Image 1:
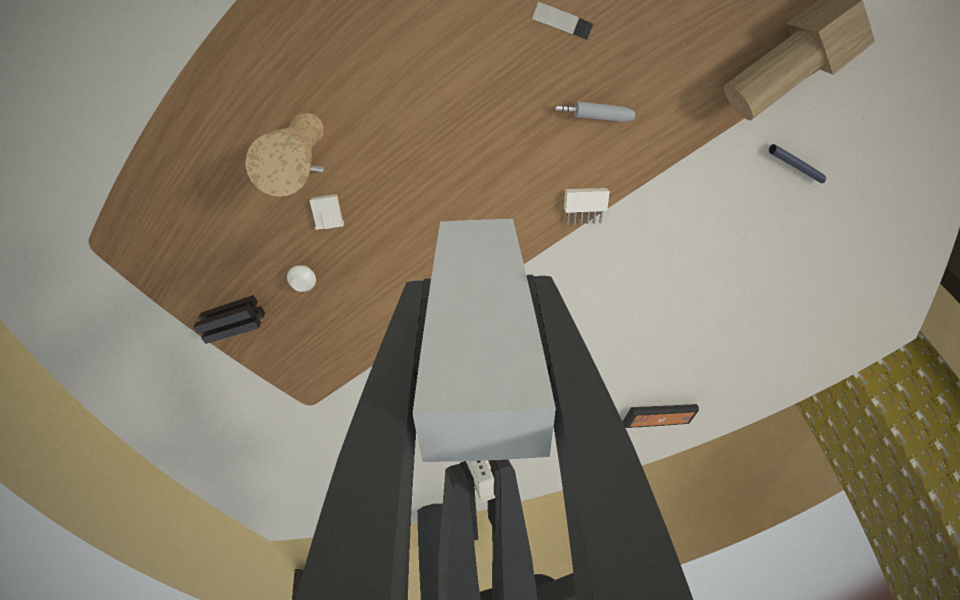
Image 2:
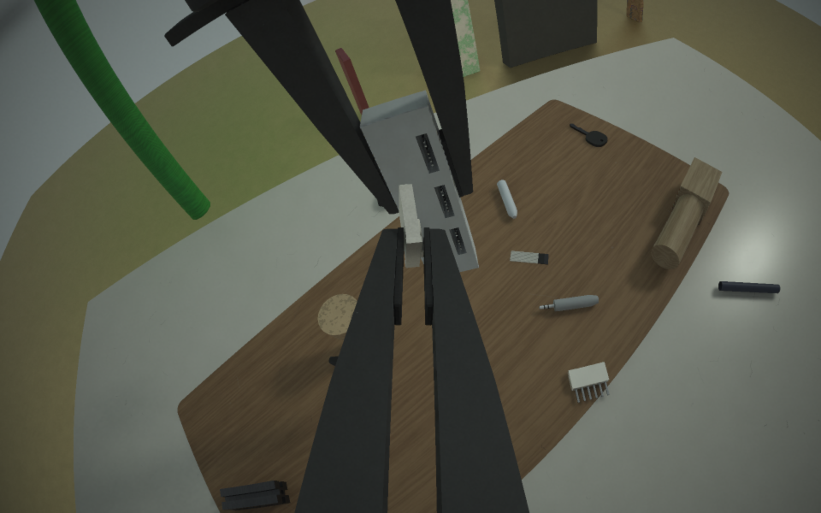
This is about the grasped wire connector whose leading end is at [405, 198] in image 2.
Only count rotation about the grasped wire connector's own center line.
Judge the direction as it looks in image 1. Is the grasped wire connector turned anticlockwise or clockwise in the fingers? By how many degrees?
1.8 degrees anticlockwise
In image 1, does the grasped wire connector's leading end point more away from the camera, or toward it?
toward
